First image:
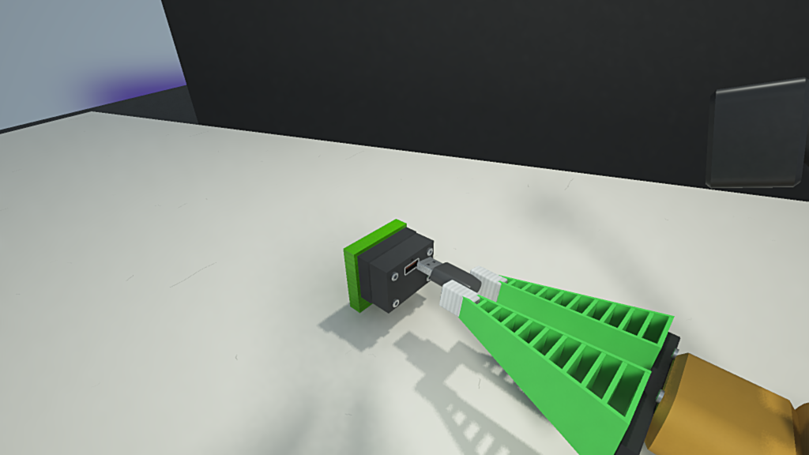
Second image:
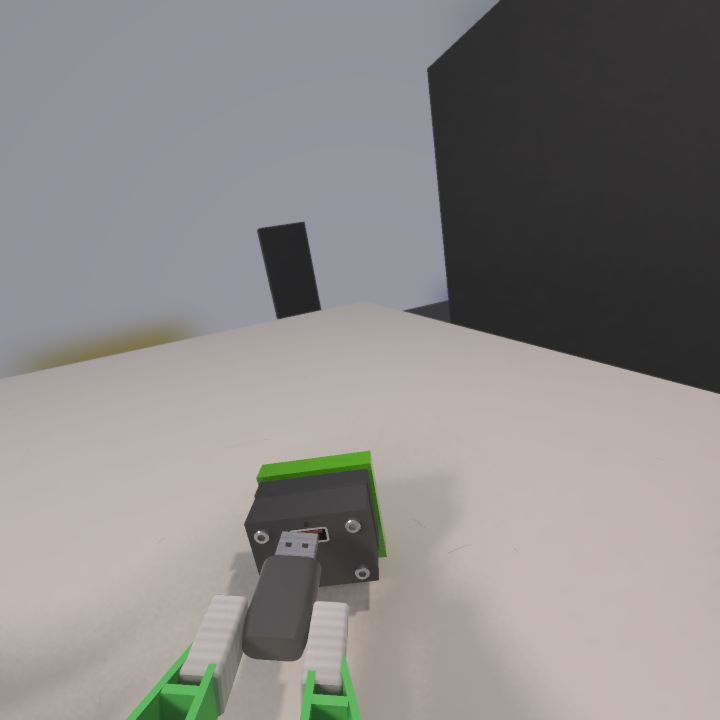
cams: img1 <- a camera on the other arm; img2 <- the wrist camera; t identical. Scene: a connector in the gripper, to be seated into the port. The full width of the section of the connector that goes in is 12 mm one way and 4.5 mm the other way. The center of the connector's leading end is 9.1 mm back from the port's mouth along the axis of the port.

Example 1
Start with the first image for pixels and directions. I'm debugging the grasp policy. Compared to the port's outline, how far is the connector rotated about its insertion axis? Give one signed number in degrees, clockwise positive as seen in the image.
11°

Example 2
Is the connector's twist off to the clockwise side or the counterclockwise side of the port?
clockwise

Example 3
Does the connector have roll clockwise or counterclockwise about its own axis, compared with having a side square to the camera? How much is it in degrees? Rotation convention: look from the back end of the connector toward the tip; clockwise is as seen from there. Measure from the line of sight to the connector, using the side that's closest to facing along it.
counterclockwise, 33 degrees

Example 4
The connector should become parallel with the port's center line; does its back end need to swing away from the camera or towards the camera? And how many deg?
away, 1 degree

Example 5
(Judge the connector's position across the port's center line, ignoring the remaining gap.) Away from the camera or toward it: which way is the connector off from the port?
toward
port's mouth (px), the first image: (411, 266)
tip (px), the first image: (423, 262)
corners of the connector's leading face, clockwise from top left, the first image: (417, 262), (430, 256), (429, 262), (416, 268)
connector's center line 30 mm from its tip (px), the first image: (464, 284)
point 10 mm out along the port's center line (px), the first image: (424, 273)
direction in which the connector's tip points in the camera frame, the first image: [-0.74, -0.36, 0.57]
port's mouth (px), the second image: (309, 535)
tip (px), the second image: (300, 537)
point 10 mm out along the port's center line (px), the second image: (304, 557)
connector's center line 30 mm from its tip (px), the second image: (278, 623)
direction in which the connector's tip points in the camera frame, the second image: [0.04, -0.31, 0.95]
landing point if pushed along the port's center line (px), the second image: (304, 518)
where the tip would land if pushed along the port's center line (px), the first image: (411, 256)
